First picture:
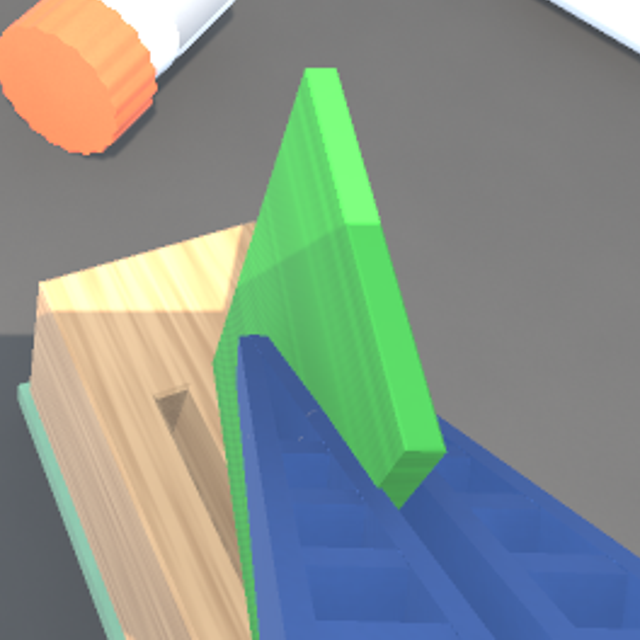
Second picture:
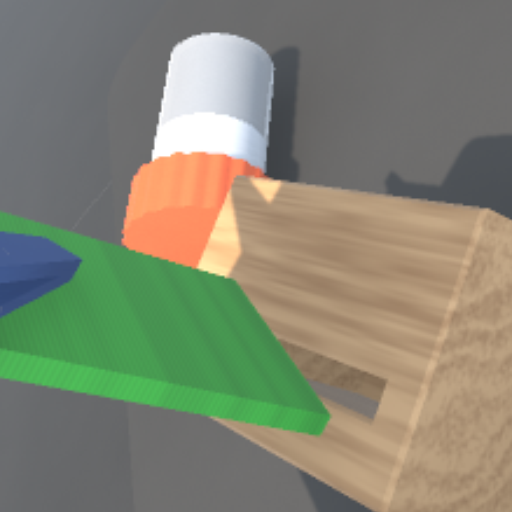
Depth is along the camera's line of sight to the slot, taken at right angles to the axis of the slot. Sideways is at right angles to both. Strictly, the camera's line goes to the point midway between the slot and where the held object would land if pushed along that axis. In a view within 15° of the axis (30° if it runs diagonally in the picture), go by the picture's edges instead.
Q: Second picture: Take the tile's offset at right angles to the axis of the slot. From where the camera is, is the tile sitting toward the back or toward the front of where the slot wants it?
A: back
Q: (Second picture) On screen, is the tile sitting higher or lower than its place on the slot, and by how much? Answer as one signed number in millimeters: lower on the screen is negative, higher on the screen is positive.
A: +1.1 mm
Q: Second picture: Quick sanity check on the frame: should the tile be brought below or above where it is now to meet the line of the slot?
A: Below
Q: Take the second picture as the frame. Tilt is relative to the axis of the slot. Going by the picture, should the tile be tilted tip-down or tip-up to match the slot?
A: tip-down
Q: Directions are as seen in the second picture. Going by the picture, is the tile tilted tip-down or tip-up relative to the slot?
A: tip-up
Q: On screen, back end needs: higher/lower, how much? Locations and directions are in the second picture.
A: Higher, 2.7°
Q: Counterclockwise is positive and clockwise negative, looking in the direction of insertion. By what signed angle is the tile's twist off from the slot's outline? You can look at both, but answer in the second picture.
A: -19.5°
